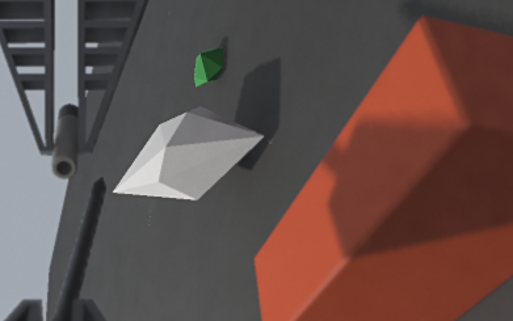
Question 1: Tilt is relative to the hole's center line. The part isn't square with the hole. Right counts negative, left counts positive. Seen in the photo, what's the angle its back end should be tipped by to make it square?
-7°

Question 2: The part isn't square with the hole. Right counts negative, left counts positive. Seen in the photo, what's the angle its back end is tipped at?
7°

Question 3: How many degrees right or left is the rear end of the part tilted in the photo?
7° left.

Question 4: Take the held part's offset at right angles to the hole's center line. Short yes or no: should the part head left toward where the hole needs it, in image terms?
Yes

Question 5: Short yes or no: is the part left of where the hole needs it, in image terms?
No
